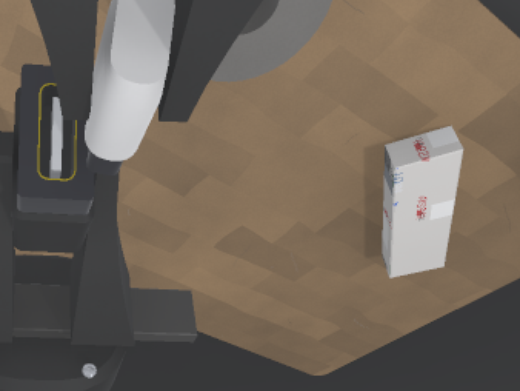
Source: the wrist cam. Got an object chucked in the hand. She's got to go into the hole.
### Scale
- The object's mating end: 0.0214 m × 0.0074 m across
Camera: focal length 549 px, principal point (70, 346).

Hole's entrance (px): (57, 131)
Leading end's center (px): (107, 130)
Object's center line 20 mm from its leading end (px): (127, 73)
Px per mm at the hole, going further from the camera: 4.2
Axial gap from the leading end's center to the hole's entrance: 1.9 mm
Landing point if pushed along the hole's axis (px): (106, 134)
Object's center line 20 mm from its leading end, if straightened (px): (124, 78)

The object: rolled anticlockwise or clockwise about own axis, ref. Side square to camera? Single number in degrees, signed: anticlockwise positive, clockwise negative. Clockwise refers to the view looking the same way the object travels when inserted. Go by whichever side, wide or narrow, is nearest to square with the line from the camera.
10

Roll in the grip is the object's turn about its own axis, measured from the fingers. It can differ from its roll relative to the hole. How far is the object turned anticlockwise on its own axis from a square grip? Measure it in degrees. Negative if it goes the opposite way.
-7

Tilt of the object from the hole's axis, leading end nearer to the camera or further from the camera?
Nearer

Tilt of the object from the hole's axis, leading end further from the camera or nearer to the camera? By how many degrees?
3 degrees nearer

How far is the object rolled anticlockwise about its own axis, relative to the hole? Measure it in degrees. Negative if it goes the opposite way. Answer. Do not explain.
-7

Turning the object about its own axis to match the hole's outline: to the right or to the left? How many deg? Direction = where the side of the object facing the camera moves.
7 degrees right
